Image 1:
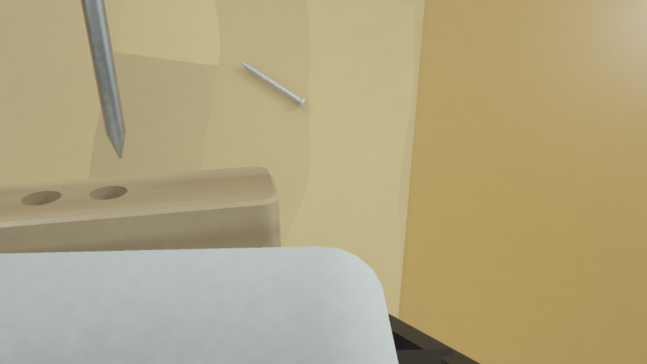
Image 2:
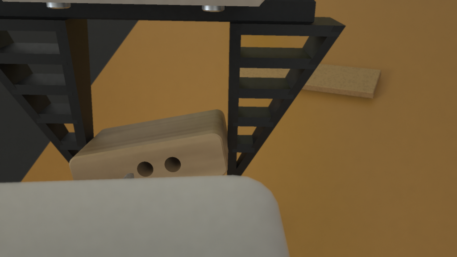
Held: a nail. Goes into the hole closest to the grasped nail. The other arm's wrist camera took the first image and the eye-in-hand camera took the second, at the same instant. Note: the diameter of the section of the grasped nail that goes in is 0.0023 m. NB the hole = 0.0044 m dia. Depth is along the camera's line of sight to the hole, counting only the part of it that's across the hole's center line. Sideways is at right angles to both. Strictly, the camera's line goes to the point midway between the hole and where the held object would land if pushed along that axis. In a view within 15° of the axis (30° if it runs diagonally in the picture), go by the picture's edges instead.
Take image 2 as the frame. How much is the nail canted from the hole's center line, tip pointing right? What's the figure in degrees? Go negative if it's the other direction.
3
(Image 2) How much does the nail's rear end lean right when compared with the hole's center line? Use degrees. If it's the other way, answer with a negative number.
-3
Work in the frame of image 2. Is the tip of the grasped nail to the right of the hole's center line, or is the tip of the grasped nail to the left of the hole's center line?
left
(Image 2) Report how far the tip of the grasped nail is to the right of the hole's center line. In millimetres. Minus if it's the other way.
-2.2
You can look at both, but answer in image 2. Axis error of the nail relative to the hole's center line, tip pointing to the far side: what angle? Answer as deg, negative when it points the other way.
5
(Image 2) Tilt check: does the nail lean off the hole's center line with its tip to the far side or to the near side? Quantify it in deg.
far side, 5 deg
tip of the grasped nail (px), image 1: (120, 158)
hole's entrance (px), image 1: (108, 192)
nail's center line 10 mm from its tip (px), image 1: (105, 74)
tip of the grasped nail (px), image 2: (132, 173)
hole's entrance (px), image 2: (145, 169)
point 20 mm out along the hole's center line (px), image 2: (127, 202)
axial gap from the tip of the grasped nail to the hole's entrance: 4.5 mm
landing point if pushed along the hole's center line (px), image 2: (136, 167)
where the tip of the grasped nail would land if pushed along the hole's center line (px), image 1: (125, 194)
